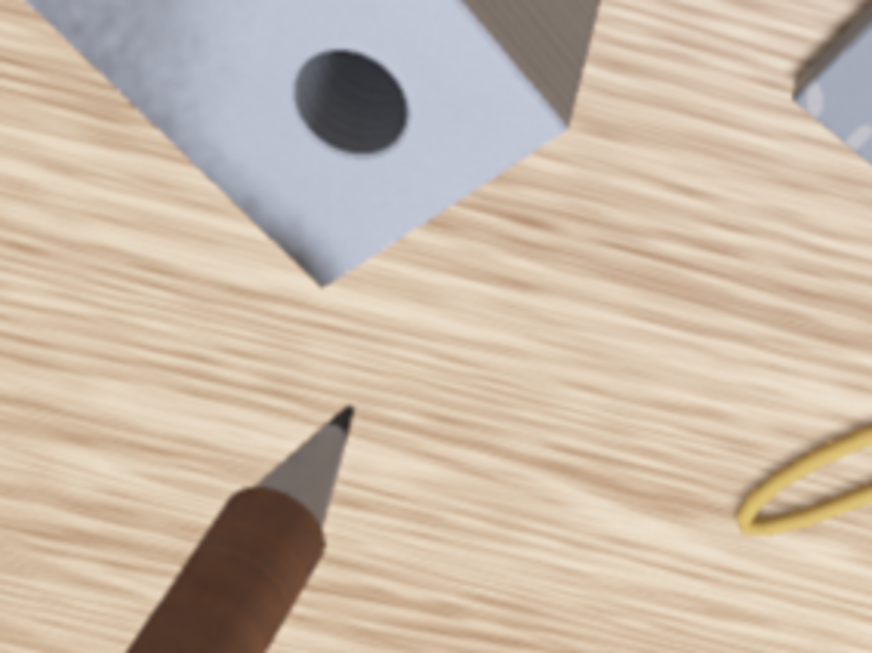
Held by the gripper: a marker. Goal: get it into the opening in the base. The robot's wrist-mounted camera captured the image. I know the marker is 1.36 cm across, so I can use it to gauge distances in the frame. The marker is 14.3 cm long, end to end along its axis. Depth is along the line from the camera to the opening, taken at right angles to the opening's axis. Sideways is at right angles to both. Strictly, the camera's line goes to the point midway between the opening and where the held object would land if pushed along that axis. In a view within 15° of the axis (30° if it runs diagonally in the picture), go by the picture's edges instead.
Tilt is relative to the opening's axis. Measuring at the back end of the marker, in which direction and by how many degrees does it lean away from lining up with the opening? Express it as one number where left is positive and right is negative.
+8.9°
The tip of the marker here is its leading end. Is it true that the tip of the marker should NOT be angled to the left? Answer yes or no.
no
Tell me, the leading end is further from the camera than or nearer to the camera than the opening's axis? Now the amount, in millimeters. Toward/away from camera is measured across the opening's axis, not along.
further, 33.9 mm
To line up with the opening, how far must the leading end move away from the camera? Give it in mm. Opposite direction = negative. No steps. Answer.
-33.9
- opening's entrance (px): (350, 105)
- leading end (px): (350, 408)
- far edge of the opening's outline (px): (334, 150)
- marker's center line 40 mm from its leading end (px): (227, 604)
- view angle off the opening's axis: 34.8°
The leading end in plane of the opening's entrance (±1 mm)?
no
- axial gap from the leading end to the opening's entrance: 15.1 mm
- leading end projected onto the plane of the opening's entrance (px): (374, 337)
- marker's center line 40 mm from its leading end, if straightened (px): (275, 628)
